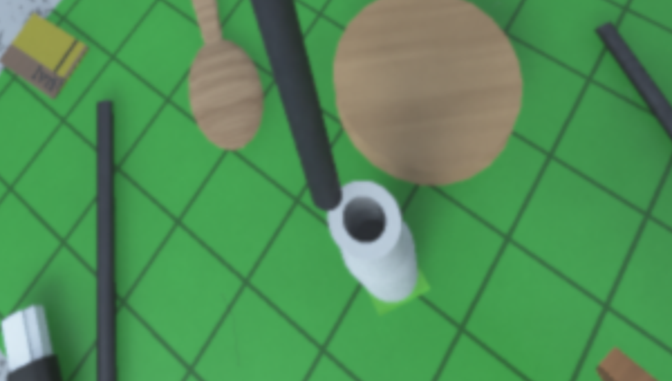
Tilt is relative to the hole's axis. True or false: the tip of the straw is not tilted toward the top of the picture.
True
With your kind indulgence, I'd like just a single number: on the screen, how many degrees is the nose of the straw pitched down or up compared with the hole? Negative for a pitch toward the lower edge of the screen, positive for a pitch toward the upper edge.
-17.1°
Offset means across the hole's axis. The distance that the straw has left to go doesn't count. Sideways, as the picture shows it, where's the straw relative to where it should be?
Too far left
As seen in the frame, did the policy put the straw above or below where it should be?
Above
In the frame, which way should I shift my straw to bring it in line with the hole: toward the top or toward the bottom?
bottom
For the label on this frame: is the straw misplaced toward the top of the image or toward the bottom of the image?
Top
